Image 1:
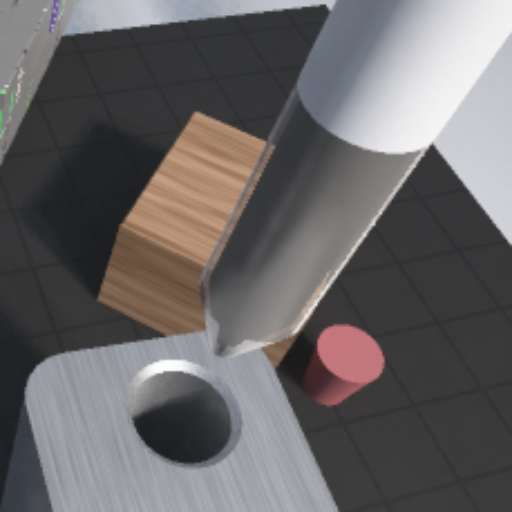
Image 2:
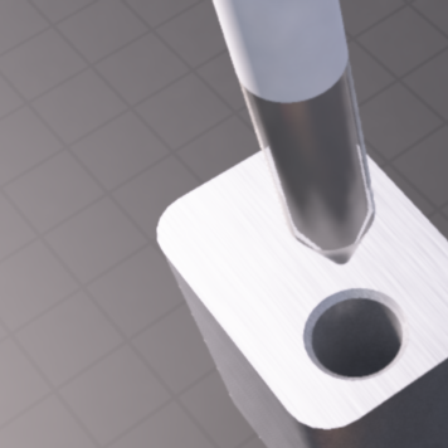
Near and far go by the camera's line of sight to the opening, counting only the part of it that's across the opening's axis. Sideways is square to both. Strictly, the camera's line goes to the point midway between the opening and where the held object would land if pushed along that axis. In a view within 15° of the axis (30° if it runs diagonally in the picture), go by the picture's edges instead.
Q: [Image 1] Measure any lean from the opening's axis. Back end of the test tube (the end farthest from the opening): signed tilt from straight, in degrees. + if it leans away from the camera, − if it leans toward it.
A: 2°
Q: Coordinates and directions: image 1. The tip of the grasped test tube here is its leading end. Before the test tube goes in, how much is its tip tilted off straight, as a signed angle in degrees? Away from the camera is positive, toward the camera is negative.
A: -2°
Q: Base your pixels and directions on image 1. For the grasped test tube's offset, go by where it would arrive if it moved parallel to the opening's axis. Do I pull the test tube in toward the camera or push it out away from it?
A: Push it out away from the camera, 1.6 mm.
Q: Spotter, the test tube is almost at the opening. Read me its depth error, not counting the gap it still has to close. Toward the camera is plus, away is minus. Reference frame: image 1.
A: +1.6 mm
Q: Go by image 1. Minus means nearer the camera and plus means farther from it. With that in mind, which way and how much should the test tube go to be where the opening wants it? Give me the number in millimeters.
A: +1.6 mm
